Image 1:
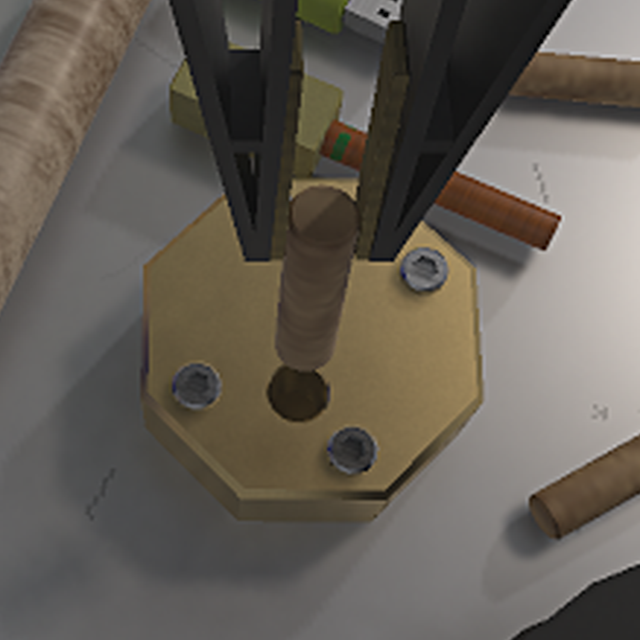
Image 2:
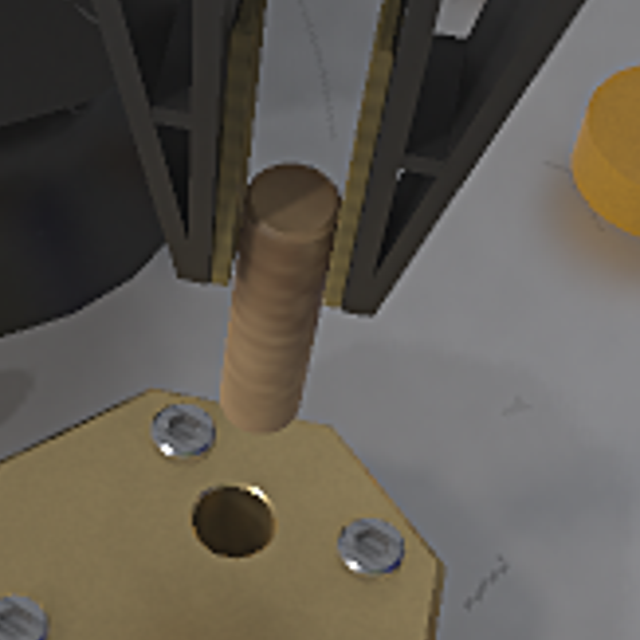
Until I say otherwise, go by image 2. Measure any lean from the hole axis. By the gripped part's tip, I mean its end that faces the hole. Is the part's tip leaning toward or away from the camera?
It's leaning away from the camera.

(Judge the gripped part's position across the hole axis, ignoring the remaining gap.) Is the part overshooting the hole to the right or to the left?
right
